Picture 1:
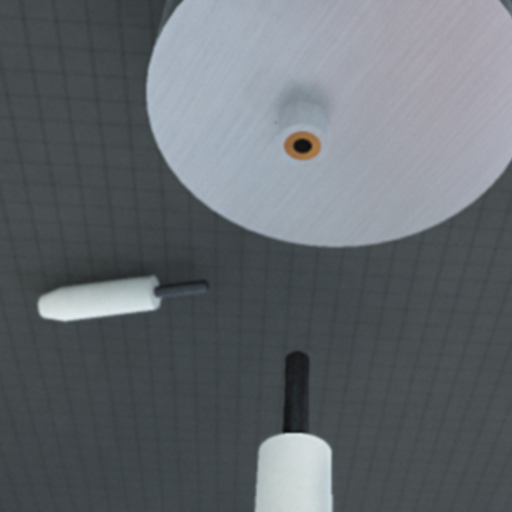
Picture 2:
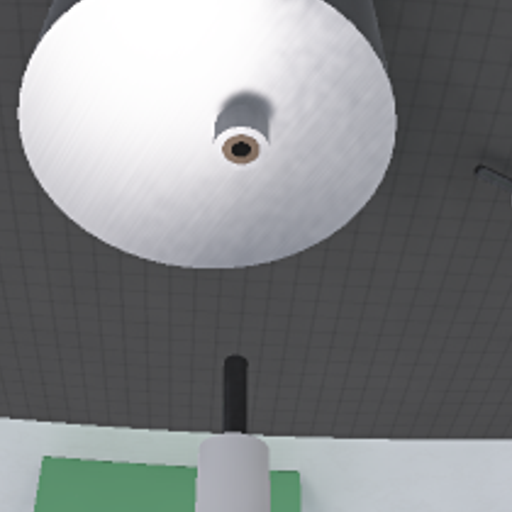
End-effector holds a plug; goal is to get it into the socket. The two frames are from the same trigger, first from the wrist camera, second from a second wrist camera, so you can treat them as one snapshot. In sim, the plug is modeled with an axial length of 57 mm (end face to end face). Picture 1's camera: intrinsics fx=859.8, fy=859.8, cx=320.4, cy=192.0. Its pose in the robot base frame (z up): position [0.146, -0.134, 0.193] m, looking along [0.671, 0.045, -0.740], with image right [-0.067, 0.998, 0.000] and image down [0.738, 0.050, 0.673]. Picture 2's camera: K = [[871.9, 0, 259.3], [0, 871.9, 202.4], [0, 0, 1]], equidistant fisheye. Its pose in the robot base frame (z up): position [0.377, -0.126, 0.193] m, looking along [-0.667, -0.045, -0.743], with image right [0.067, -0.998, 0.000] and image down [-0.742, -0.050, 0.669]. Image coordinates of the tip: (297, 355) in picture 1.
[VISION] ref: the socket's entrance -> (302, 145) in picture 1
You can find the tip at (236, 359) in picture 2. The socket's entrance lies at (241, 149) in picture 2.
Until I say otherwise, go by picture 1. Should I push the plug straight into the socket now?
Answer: Yes. It's lined up and straight, so push it straight in.
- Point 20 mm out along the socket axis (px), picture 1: (300, 210)
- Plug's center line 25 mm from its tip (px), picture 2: (233, 491)
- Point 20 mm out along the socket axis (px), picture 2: (239, 214)
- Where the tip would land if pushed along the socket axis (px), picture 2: (241, 149)
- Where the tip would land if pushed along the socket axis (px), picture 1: (302, 145)

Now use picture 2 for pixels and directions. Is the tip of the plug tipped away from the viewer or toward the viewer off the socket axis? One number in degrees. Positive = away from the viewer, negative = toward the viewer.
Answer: 0

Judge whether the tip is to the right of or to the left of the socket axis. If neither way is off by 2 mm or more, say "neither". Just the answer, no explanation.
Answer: neither

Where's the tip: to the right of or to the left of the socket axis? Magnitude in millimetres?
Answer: 0 mm
